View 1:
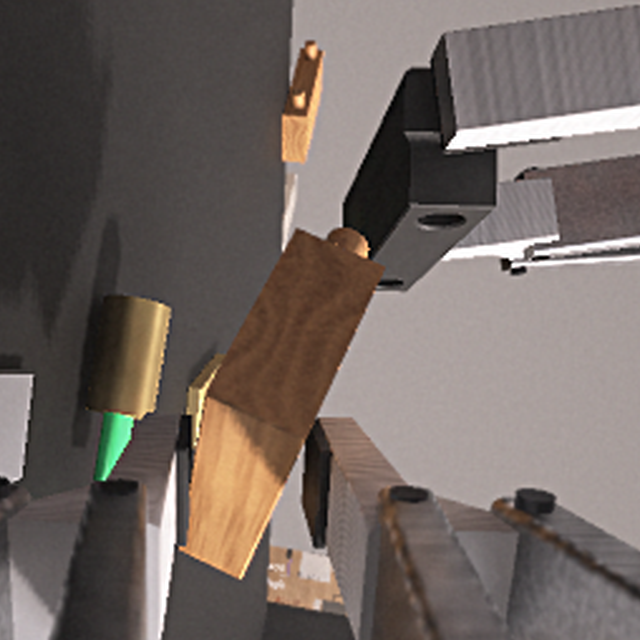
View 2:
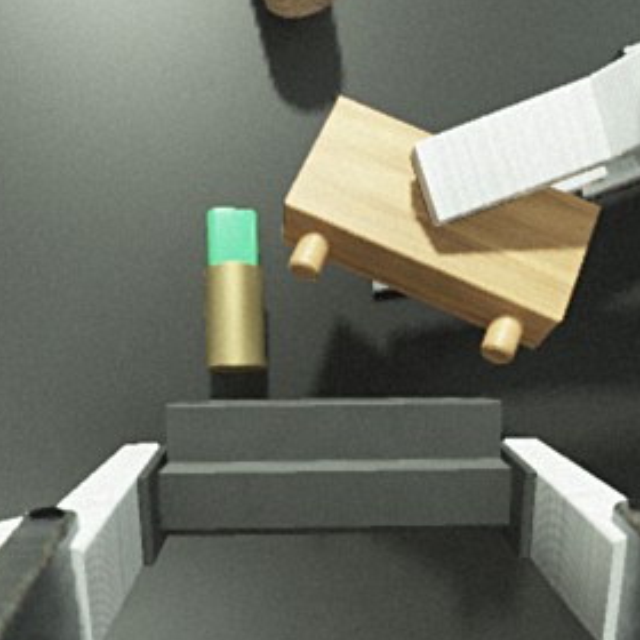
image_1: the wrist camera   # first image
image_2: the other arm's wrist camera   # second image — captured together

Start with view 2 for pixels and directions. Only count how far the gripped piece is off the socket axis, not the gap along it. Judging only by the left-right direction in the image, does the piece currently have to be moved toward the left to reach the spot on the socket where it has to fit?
Yes
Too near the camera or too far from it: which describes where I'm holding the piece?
Too far from it.
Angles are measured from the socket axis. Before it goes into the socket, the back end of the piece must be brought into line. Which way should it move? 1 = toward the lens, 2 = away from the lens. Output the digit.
1
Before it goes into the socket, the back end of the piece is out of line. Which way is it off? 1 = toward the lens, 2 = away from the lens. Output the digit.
2
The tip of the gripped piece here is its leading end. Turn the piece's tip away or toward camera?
away
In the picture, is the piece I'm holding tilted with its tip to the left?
Yes
